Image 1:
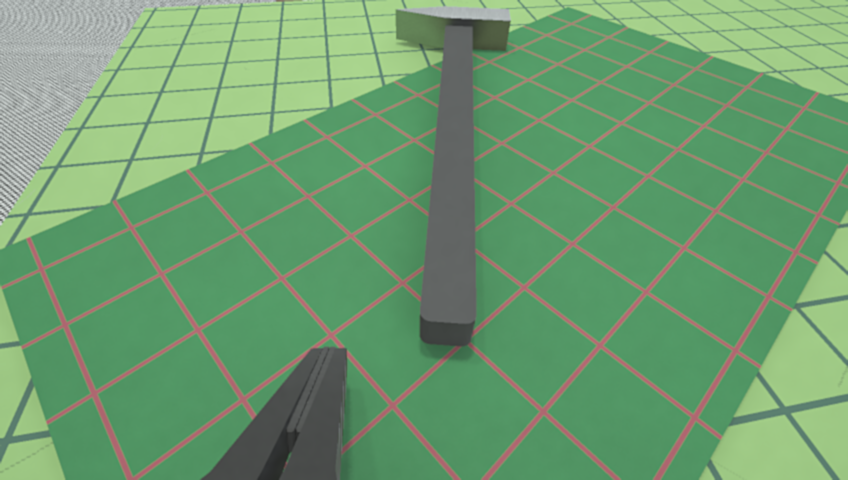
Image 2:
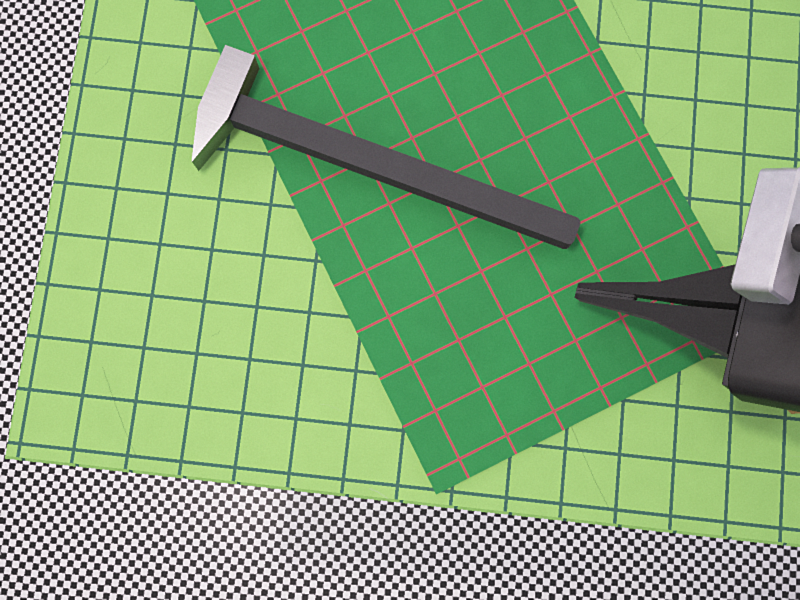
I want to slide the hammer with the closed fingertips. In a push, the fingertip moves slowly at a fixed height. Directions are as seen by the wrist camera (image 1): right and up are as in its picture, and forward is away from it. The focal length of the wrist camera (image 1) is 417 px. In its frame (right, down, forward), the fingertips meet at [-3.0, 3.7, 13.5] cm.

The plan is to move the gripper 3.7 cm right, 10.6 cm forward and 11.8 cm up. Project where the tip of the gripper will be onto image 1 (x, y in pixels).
[435, 99]

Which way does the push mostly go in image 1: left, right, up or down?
up

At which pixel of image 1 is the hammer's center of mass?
[461, 40]

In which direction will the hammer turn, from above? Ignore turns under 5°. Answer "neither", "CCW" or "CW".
neither

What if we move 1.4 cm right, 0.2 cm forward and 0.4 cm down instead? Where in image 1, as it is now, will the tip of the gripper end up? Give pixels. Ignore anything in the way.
[373, 364]

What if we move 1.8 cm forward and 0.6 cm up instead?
[341, 324]

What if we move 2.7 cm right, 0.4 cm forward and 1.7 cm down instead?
[412, 404]

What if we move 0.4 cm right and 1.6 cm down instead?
[343, 403]

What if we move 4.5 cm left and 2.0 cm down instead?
[191, 415]

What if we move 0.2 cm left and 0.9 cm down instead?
[323, 382]
